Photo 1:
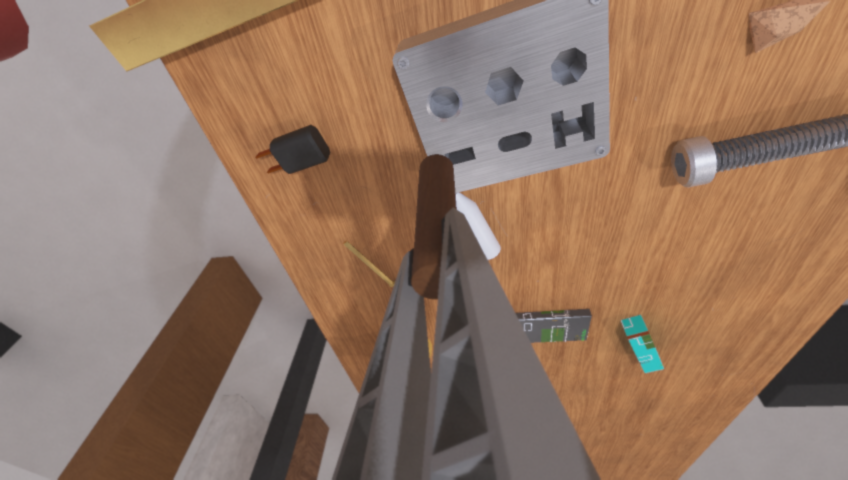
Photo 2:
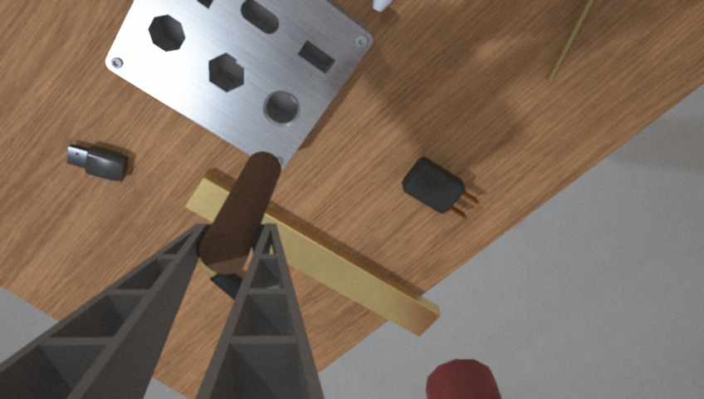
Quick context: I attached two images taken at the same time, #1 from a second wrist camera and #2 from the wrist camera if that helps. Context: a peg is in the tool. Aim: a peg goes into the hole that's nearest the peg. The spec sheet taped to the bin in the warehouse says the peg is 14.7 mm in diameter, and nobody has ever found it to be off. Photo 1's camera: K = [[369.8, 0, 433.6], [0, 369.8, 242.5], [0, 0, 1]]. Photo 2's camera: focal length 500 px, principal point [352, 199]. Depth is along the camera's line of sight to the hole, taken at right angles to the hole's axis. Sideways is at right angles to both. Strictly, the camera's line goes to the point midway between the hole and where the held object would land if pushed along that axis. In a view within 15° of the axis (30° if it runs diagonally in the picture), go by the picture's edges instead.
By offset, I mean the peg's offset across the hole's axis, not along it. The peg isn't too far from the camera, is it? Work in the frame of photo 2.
Yes, it is.

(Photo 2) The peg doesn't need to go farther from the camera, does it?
No, it doesn't.

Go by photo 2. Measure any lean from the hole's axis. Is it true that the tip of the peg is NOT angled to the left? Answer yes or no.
yes

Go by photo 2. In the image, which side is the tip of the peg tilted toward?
Right

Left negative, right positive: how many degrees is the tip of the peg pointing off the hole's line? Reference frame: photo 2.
3°
